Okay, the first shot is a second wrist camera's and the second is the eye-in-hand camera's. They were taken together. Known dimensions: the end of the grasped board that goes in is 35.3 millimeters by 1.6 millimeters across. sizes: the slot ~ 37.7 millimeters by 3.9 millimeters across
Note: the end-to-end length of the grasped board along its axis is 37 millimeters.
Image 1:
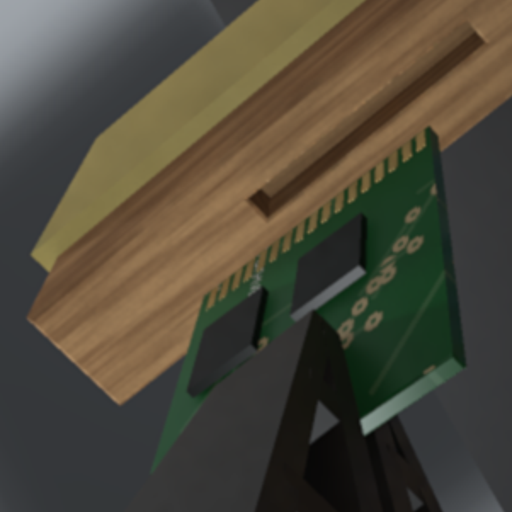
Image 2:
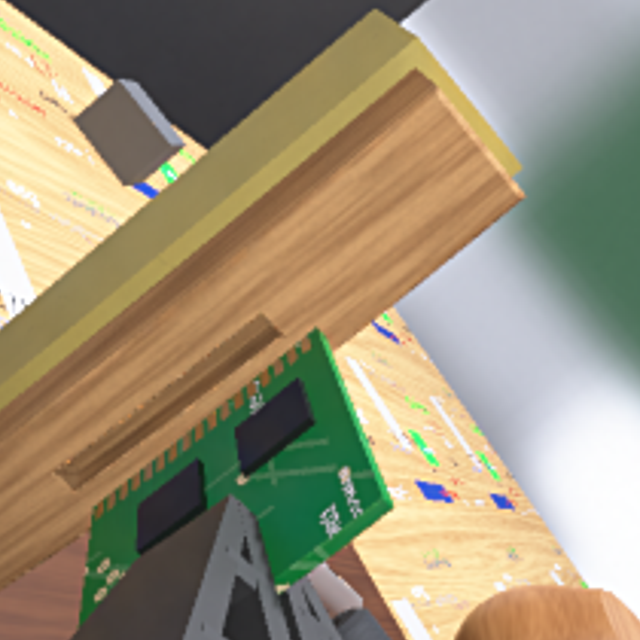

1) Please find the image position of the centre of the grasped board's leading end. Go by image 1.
(317, 217)
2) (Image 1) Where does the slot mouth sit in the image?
(364, 122)
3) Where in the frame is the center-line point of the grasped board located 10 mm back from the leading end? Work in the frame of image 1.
(310, 269)
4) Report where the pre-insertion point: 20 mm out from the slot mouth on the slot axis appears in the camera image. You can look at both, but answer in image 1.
(373, 199)
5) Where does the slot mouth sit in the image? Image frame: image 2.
(162, 410)
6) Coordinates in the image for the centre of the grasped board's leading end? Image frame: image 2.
(205, 425)
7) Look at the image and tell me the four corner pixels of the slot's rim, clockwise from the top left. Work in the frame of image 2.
(54, 474), (261, 315), (281, 336), (74, 492)
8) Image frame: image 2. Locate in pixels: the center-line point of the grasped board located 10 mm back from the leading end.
(208, 468)
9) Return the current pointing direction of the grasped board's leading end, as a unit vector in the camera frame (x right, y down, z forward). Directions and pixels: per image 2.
[-0.07, -0.17, 0.98]
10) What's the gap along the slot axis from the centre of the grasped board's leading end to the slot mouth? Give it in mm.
13.7 mm
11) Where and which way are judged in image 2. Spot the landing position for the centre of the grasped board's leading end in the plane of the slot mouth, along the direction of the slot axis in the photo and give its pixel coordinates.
(208, 372)
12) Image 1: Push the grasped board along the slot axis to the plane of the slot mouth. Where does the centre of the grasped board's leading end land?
(317, 163)
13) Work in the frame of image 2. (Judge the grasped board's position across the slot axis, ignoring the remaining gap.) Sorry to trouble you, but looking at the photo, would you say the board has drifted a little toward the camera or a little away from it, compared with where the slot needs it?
toward
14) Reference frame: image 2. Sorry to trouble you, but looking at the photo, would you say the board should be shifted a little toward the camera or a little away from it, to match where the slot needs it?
away
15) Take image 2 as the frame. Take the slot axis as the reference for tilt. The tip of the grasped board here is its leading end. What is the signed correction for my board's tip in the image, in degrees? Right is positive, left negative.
4°
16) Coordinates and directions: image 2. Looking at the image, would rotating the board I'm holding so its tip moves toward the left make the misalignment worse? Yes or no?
Yes
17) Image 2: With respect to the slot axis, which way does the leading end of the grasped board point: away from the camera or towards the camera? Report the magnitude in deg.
3 degrees away
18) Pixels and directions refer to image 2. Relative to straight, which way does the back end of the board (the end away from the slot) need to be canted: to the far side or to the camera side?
Far side
